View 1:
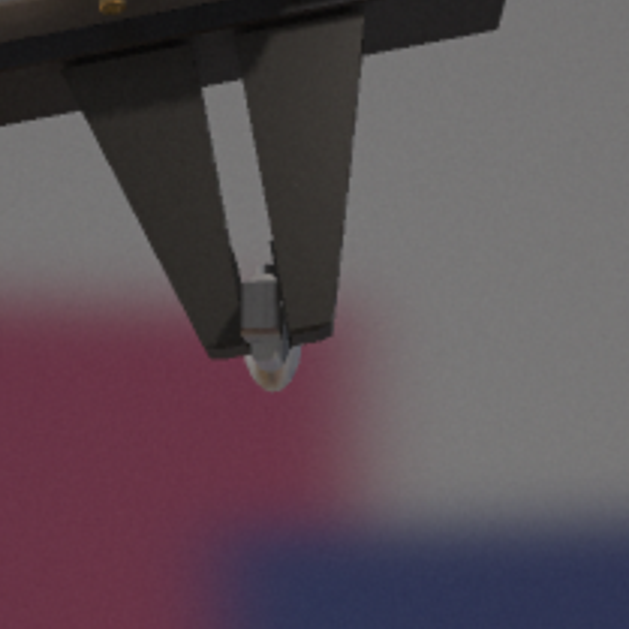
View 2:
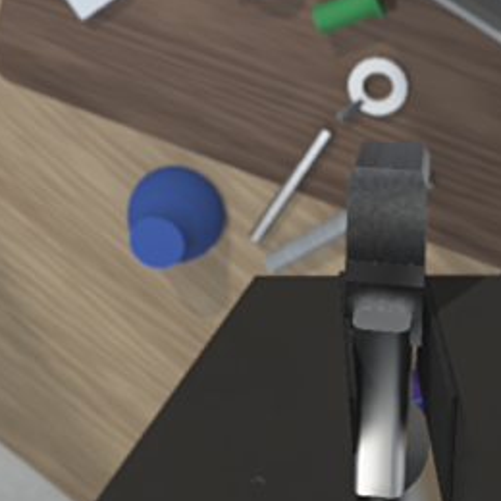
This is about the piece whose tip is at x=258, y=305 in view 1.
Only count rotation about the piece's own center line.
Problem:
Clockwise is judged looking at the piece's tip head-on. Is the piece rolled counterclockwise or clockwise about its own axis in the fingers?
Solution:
Clockwise
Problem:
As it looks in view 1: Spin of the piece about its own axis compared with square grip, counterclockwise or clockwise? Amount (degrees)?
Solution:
9° clockwise
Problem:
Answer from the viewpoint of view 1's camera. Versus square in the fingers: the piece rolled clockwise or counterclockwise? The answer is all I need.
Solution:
Clockwise
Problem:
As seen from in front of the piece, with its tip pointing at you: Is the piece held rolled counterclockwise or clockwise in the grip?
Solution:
Clockwise
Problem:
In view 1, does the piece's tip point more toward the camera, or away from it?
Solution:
Toward
